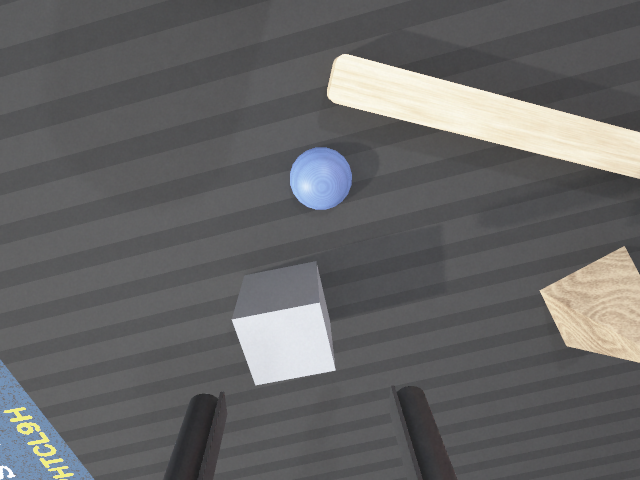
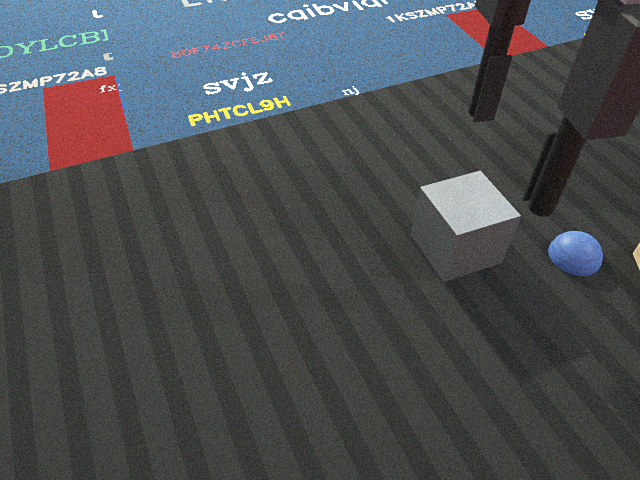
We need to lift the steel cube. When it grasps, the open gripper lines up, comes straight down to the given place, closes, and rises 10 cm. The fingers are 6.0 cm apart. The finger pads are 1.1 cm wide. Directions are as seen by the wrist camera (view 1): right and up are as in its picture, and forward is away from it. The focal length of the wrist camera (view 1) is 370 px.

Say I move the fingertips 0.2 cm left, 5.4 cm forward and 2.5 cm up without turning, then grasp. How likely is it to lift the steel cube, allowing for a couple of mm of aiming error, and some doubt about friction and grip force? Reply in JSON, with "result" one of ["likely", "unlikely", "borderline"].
{"result": "unlikely"}

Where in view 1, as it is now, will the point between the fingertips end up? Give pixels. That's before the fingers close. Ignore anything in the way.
(307, 305)

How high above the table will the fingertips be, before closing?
1.9 cm
